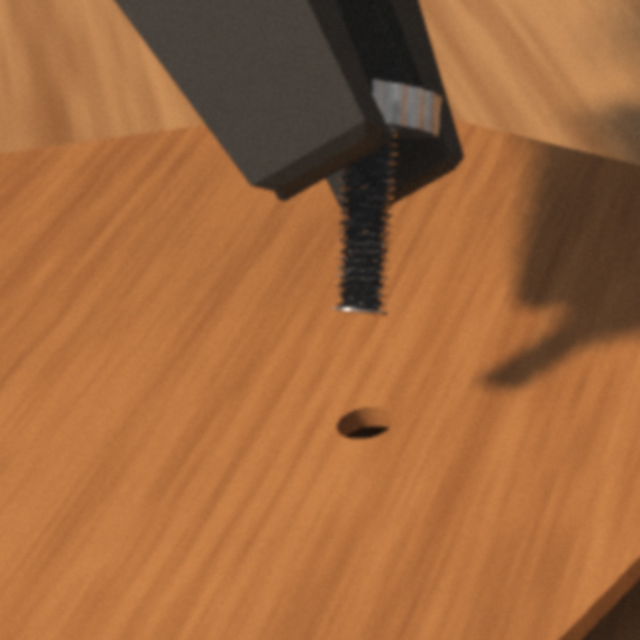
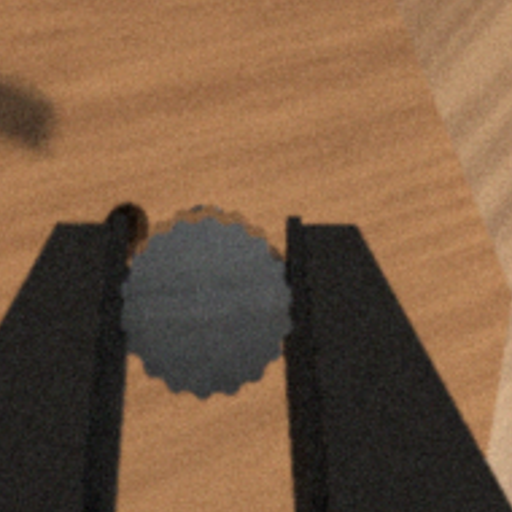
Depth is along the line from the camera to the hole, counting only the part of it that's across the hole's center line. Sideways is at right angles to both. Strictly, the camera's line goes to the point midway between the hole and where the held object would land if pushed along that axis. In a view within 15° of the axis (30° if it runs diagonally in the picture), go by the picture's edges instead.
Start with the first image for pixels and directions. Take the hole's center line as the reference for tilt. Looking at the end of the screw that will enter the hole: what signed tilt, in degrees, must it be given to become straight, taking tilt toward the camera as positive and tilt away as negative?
-31°
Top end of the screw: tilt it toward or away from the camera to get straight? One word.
toward
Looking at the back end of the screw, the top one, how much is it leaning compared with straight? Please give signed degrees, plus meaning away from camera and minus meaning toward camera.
+31°
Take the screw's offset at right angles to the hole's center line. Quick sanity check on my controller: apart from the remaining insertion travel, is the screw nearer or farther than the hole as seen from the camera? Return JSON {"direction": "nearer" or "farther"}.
{"direction": "nearer"}
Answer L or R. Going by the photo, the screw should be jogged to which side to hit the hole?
L
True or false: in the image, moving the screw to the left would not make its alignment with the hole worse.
True
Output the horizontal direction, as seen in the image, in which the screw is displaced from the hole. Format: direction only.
right
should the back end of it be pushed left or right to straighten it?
left
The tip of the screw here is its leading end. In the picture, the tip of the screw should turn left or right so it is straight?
right
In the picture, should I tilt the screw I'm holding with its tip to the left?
No
